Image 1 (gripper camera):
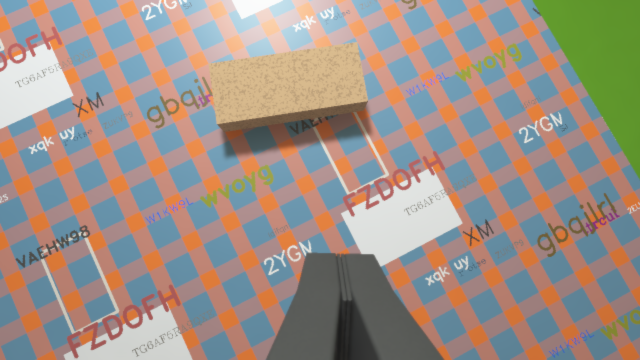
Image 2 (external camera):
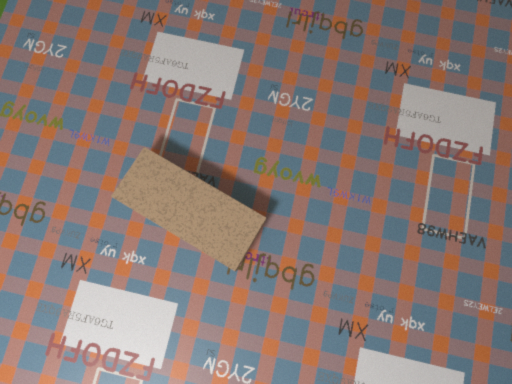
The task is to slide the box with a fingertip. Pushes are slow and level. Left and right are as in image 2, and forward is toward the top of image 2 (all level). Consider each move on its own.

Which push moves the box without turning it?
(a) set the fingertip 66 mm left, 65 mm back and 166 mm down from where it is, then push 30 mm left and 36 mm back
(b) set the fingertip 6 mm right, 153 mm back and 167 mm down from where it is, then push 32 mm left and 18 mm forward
(b)
